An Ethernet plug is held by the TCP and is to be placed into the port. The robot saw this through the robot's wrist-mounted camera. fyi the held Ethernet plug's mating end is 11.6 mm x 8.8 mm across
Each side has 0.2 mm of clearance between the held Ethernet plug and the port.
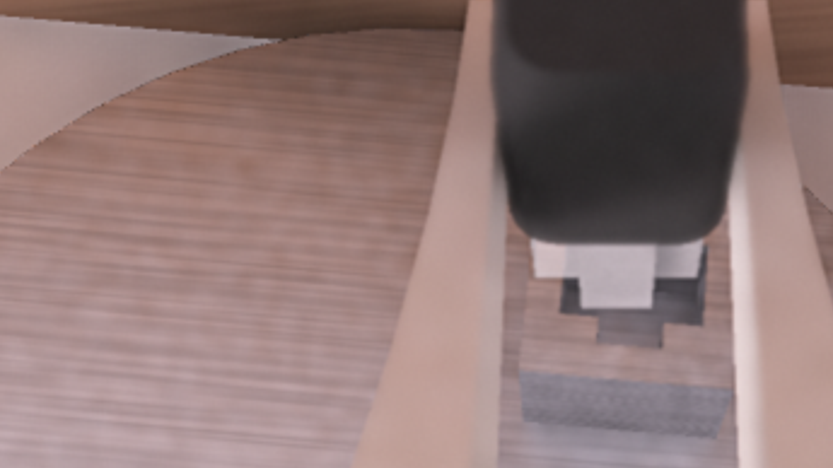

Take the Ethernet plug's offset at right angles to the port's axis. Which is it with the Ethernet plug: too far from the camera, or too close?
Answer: Too close to the camera, 3 mm.
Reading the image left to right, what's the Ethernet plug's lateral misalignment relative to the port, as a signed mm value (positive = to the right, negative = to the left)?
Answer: -2 mm
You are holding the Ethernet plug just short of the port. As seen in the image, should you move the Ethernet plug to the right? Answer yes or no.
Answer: Yes
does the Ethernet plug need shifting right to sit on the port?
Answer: yes
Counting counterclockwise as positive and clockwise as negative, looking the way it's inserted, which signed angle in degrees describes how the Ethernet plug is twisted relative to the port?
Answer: 5°
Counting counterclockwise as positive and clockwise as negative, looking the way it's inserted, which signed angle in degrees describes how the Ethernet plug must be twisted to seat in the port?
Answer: -5°
